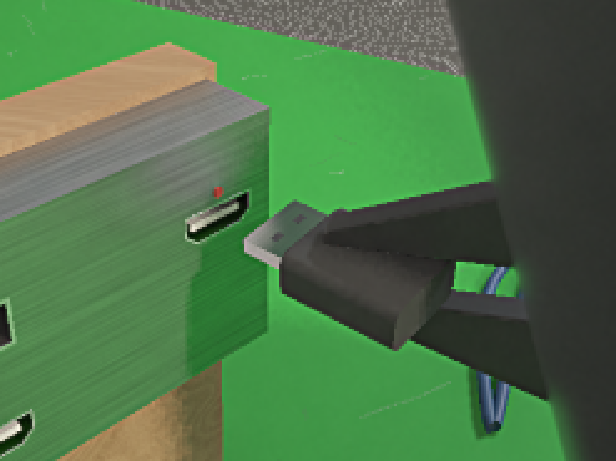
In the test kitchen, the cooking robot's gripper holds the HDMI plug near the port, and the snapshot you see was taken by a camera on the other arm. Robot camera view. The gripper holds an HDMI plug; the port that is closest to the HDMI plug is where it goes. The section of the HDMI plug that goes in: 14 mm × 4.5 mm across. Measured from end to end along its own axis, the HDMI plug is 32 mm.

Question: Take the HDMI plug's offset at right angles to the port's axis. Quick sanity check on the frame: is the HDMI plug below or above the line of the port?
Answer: Above

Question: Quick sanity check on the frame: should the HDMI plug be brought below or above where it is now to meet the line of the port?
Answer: Below

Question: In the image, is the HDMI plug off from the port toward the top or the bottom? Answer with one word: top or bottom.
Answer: top

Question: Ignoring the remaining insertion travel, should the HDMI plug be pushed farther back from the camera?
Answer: No.

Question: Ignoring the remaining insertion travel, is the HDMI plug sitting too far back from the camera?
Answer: Yes.

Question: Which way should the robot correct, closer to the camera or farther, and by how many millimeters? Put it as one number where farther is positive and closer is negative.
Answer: -3.3 mm

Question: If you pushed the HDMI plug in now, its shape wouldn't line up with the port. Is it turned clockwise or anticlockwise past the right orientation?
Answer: It's turned anticlockwise past it.

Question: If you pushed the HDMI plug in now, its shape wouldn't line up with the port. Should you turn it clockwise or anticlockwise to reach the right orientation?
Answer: Turn it clockwise.

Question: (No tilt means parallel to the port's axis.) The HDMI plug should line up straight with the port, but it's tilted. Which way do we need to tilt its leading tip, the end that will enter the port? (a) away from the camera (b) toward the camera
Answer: a

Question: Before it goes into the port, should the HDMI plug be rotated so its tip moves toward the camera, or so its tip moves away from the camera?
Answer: It should be rotated so its tip moves away from the camera.
